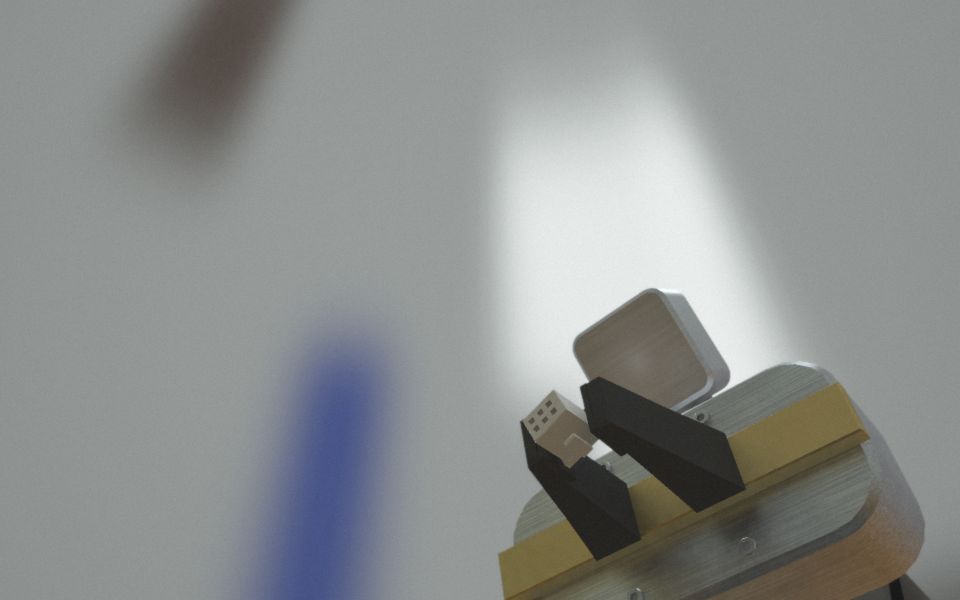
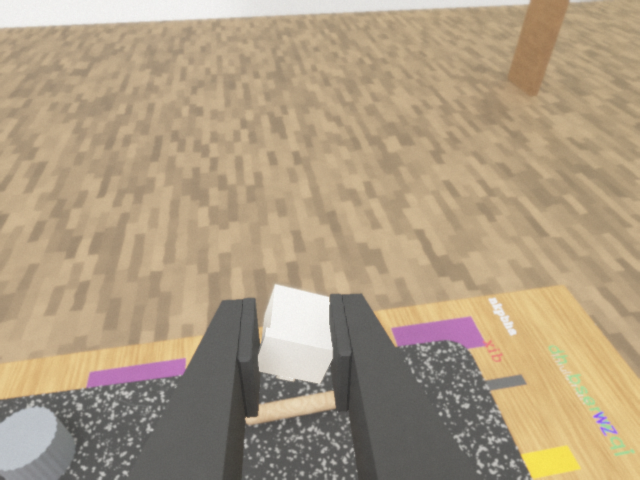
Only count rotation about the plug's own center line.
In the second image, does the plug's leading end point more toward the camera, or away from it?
away
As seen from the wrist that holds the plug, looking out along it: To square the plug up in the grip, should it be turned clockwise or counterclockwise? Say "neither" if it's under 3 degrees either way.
counterclockwise
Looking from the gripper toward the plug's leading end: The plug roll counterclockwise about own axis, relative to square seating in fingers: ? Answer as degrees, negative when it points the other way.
-18
